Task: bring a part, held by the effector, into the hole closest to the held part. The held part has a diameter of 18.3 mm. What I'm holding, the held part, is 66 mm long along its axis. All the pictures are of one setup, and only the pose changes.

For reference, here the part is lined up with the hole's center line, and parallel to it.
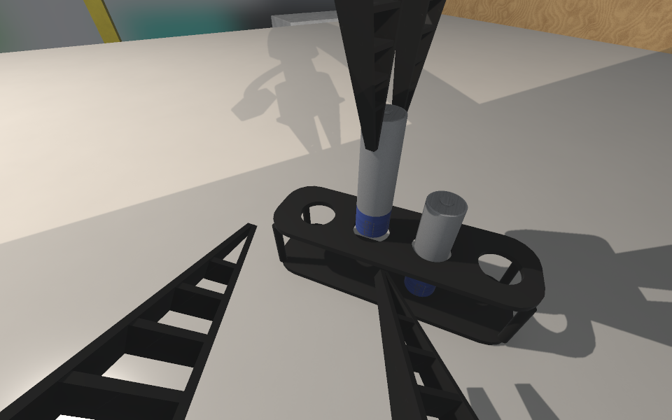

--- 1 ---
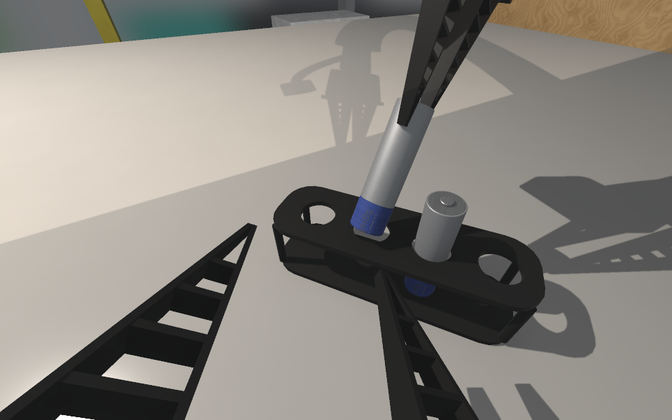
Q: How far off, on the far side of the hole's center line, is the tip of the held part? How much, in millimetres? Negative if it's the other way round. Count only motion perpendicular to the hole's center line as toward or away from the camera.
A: -7

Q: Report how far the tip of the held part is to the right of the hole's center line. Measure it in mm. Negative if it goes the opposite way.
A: -3
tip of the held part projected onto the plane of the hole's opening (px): (365, 237)
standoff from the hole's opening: 7 mm
